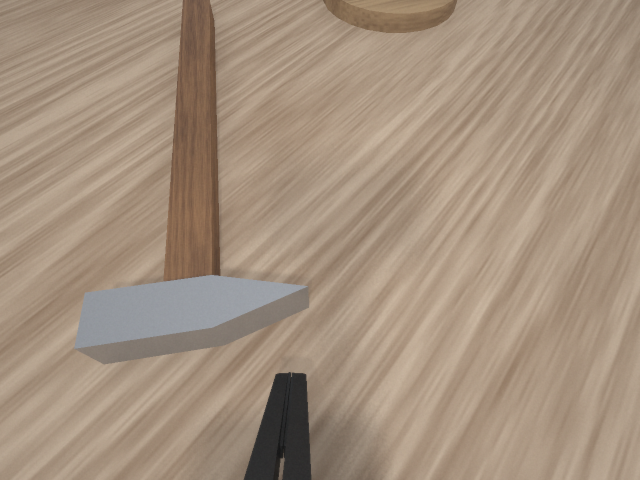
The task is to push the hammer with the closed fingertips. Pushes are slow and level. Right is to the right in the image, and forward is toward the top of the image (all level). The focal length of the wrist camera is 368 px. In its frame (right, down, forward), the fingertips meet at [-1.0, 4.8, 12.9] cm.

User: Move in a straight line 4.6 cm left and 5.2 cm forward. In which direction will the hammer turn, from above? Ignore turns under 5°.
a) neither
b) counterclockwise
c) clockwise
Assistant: b
